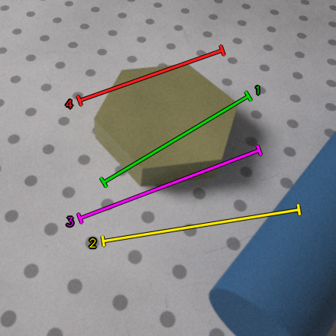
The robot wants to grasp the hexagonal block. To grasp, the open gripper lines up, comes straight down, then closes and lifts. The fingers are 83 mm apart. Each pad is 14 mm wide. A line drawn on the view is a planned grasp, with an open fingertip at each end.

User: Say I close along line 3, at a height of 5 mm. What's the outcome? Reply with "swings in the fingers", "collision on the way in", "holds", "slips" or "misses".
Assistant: slips
